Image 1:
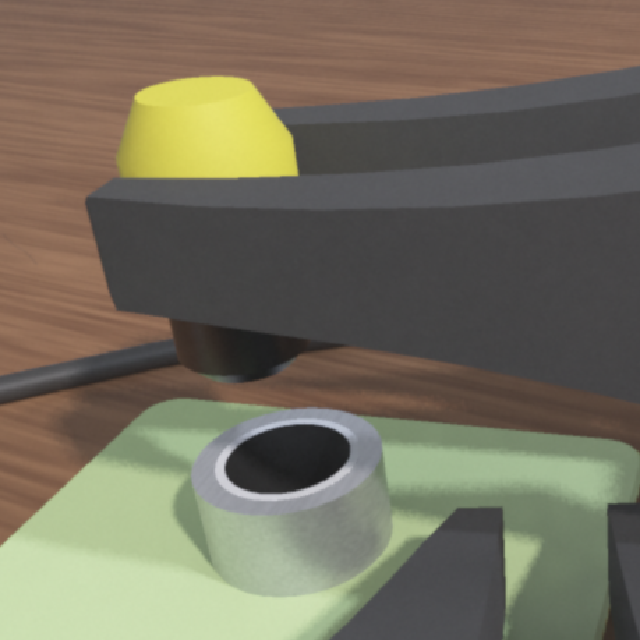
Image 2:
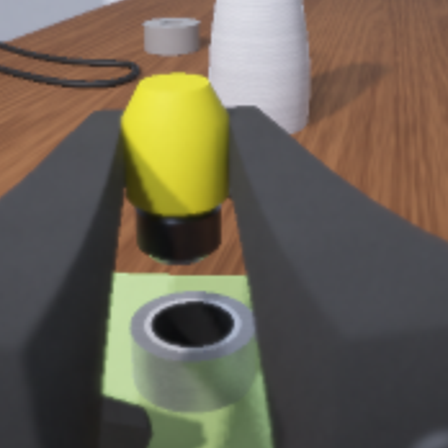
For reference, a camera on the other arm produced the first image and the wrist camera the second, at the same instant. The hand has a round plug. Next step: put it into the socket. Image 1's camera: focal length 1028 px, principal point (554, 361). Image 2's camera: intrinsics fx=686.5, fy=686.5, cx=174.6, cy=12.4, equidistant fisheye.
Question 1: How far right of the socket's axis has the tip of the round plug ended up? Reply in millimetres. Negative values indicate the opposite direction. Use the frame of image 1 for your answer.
-2.8
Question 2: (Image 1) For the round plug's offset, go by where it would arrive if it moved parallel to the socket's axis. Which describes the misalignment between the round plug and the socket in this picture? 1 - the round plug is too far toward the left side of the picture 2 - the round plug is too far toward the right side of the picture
1
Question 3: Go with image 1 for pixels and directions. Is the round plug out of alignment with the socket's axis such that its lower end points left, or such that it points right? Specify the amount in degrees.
0°
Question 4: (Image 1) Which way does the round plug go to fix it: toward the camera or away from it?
Away from the camera, 1.4 mm.
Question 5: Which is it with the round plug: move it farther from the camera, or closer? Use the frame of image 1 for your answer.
Move it farther from the camera, 1.4 mm.
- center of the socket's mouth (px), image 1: (288, 457)
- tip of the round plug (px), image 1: (248, 360)
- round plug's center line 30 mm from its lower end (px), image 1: (206, 152)
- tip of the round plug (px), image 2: (179, 251)
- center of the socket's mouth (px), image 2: (192, 323)
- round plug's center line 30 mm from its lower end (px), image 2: (175, 119)
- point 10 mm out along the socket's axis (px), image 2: (191, 286)
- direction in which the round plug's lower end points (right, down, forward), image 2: [0.03, 0.99, 0.16]
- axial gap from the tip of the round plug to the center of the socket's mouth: 18.1 mm
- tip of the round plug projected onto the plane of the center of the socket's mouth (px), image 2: (181, 319)
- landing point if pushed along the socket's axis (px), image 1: (270, 466)
